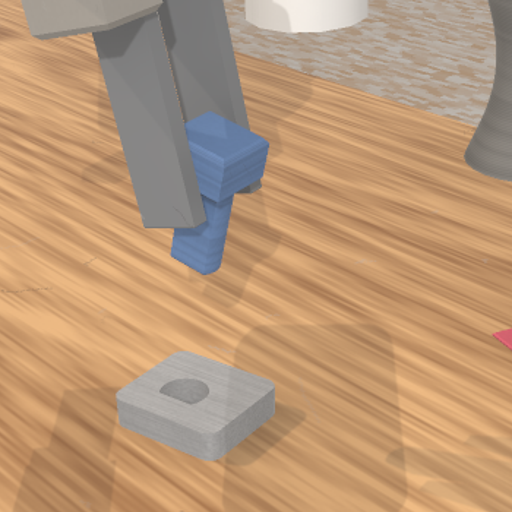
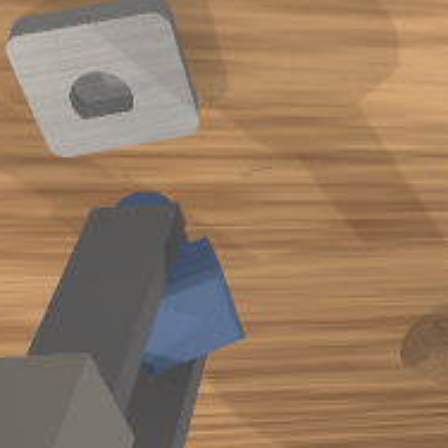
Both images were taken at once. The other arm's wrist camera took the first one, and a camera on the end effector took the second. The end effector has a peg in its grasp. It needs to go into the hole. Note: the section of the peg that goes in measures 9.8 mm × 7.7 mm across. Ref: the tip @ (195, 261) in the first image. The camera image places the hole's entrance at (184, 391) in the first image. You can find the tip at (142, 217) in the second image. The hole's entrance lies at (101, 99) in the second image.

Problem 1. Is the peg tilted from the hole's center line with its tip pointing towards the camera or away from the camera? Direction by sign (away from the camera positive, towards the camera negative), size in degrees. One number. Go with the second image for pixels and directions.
5.5
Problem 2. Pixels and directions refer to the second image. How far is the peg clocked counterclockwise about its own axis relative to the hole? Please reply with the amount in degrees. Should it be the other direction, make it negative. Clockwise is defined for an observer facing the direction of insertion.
1.0
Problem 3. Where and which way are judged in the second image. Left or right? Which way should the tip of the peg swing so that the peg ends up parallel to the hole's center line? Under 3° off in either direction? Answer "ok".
Right
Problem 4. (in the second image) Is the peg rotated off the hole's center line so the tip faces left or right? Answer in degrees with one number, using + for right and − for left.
-12.7
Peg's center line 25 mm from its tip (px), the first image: (215, 141)
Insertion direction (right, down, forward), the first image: [0.04, 0.79, 0.62]
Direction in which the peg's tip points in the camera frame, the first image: [-0.16, 0.68, 0.71]
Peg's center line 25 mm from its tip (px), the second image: (183, 320)
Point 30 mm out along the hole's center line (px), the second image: (90, 201)
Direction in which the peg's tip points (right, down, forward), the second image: [-0.42, -0.59, 0.69]
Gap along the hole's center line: 33 mm
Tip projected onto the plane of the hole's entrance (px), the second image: (147, 104)
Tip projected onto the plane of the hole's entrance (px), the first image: (203, 407)
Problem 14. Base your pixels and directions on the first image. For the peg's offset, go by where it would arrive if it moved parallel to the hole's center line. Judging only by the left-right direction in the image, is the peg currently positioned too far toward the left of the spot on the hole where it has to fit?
No
